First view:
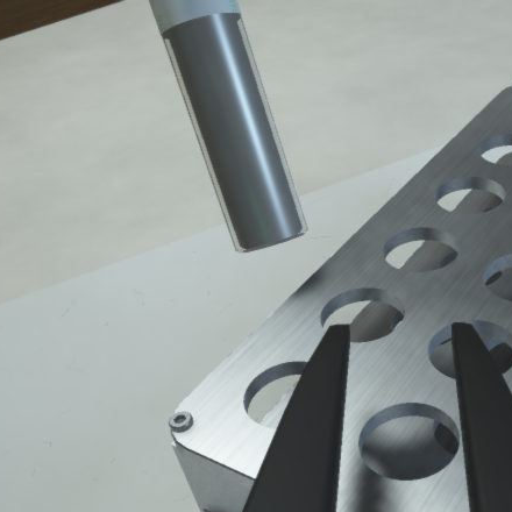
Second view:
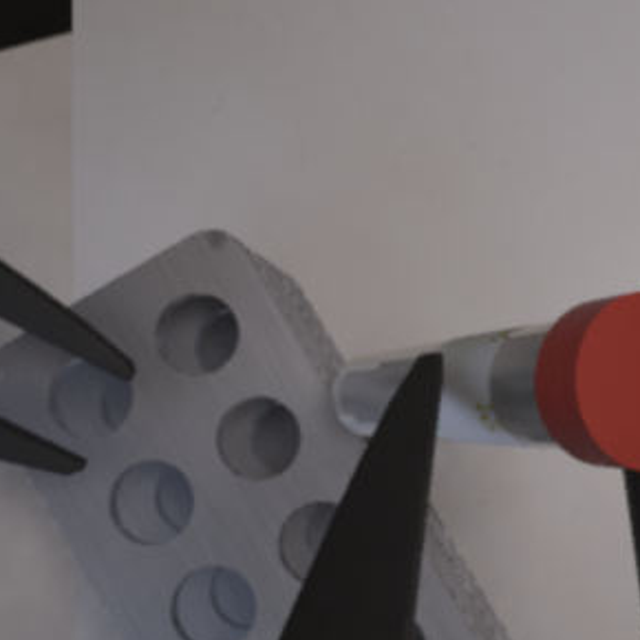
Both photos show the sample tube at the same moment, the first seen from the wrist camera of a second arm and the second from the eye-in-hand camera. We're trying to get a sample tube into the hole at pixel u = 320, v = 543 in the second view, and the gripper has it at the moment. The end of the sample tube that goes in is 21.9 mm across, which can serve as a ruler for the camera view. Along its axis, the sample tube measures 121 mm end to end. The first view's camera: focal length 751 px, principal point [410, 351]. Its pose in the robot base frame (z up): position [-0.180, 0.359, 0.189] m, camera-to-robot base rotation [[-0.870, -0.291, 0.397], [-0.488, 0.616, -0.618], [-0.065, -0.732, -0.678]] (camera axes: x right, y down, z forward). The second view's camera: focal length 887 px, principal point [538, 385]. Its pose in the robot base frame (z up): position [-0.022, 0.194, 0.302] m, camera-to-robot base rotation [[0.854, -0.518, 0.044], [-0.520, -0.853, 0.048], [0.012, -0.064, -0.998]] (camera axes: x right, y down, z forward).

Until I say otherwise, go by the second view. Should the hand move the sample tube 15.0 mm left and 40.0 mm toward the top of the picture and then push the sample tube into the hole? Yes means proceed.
No. That move goes the wrong way. Swing the sample tube's rear end 29° left, pivoting on its tip. Move the sample tube 15.0 mm left and 40.0 mm toward the bottom of the picture. Then slide it straight in.
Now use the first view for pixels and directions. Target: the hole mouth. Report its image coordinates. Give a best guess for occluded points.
[421, 248]
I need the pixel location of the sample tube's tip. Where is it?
[273, 242]
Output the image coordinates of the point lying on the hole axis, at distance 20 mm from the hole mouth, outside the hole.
[417, 190]
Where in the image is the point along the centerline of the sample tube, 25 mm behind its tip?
[244, 156]
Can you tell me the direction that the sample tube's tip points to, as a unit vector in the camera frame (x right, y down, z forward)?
[0.27, 0.93, 0.26]
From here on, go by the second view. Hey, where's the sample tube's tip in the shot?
[371, 394]
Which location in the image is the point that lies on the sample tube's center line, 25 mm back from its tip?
[407, 392]
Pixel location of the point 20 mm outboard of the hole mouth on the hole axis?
[302, 553]
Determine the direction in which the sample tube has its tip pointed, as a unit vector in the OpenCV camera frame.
[-0.50, 0.03, 0.87]
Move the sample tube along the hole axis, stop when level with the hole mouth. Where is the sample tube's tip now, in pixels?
[378, 396]
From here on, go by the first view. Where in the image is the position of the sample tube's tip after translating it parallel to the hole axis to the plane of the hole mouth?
[279, 269]
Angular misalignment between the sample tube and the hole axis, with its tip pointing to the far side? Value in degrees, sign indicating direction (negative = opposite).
-28
